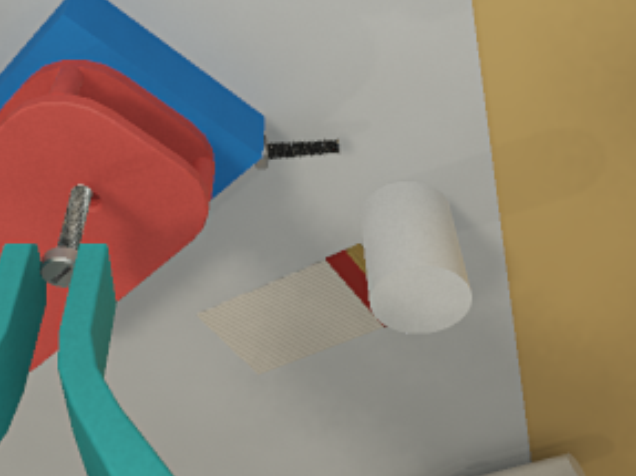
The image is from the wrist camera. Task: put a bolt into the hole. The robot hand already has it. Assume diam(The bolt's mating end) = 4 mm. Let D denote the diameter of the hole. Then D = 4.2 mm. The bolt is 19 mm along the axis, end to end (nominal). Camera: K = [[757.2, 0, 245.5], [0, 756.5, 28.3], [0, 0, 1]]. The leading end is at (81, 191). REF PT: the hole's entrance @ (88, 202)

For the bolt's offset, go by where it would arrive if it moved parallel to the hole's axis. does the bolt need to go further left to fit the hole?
no
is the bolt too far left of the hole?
yes
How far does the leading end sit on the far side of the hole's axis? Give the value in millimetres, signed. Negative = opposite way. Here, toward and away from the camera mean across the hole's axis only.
-5
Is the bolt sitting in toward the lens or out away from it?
in
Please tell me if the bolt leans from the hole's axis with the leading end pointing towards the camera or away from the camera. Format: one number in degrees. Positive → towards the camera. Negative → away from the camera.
2
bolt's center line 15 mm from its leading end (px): (66, 255)
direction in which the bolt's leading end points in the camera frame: [0.00, -0.55, 0.83]
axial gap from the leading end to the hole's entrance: 2 mm
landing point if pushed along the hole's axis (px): (84, 183)
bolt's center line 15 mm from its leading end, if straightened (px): (61, 252)
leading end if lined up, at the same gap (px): (85, 210)
